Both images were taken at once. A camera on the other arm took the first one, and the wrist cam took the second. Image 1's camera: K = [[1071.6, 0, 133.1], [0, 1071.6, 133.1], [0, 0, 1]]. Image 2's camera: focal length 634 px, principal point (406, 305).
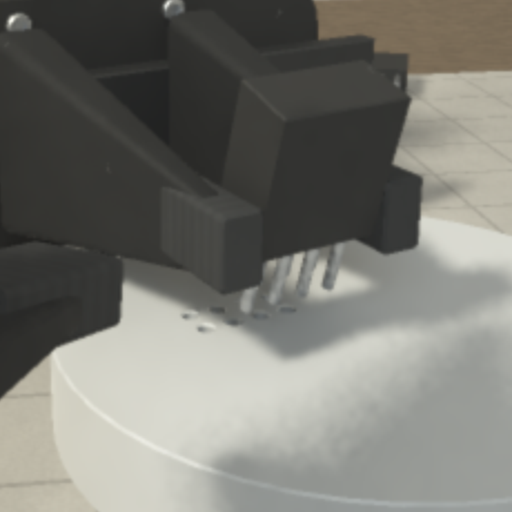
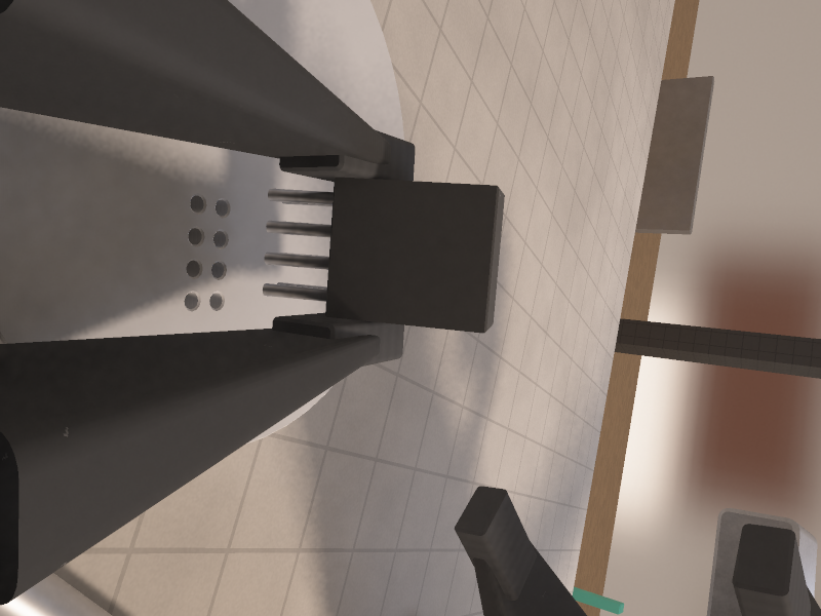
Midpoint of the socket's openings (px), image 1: (238, 311)
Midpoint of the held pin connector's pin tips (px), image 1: (278, 286)
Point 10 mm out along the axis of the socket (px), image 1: (239, 255)
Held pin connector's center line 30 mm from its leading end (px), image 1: (317, 126)
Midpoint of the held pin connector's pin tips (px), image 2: (274, 242)
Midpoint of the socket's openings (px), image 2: (208, 253)
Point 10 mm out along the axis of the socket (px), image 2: (253, 257)
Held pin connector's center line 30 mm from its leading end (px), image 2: (454, 257)
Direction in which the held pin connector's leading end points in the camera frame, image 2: [-0.97, -0.09, 0.22]
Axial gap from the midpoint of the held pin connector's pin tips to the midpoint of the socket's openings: 7.1 mm
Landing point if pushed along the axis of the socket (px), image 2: (243, 241)
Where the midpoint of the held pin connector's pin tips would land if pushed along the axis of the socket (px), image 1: (277, 327)

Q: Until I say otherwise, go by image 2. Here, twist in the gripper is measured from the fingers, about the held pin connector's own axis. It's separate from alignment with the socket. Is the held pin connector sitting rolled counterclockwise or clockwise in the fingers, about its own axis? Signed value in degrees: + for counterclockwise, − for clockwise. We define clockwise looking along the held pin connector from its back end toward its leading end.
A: 0

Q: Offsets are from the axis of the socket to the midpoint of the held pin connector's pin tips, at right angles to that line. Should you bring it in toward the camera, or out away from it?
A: In toward the camera

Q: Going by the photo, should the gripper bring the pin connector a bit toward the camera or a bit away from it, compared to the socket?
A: A bit toward the camera, 7.6 mm.

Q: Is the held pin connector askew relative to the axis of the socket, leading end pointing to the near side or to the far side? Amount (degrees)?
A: Near side, 18°

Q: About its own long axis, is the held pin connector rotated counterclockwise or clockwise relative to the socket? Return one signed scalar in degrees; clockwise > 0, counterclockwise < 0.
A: -2

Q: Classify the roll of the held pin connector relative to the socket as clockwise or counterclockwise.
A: Counterclockwise

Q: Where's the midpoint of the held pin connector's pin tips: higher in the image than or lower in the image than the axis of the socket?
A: Higher

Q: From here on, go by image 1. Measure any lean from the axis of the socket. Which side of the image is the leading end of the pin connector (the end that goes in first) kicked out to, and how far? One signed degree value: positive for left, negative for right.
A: 9°

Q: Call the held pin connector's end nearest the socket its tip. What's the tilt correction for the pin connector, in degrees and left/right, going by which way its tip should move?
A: 9° right
